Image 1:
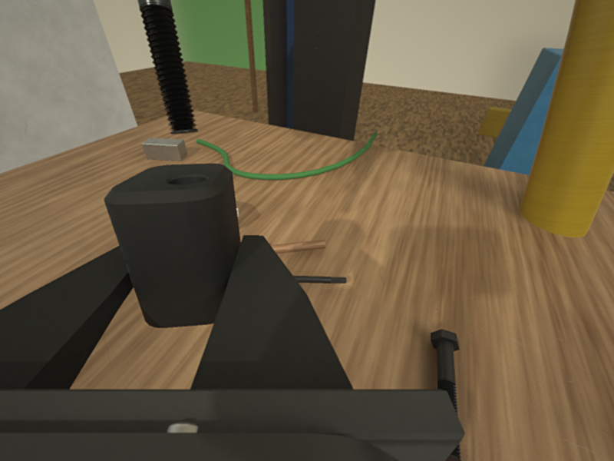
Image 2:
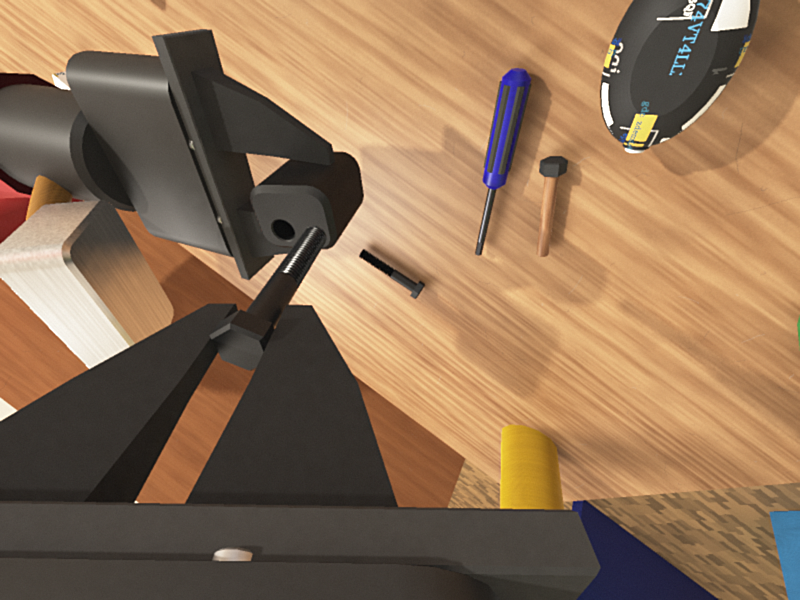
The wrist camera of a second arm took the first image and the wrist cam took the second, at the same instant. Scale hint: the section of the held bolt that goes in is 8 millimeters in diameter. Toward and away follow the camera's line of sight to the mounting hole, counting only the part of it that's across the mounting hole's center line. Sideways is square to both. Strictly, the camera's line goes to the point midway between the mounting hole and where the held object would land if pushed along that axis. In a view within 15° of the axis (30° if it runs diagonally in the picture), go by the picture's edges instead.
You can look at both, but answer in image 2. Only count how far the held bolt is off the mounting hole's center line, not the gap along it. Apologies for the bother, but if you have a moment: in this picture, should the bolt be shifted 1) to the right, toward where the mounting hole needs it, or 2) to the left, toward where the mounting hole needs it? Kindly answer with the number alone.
2
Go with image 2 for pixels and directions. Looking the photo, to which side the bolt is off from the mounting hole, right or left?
Right
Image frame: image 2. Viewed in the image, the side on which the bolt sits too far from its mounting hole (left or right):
Right
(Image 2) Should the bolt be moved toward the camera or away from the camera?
away from the camera
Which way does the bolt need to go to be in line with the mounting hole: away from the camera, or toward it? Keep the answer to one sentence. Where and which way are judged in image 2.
It needs to go away from the camera.
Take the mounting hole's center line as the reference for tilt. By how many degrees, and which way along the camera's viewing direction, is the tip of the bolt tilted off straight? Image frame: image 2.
8° away from the camera
